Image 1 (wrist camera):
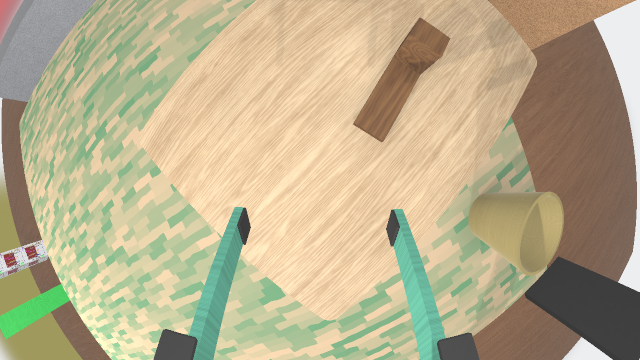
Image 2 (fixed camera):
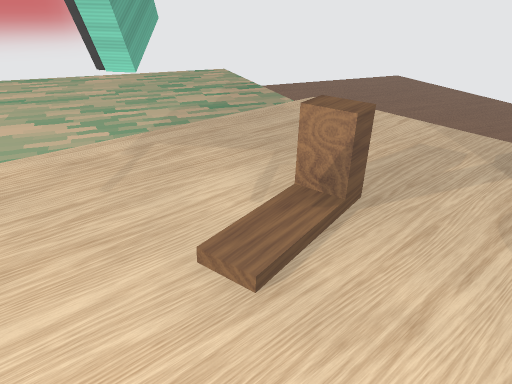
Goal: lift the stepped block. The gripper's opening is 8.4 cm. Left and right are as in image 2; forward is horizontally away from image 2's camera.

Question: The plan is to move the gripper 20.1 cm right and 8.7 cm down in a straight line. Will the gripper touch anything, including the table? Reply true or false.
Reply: true
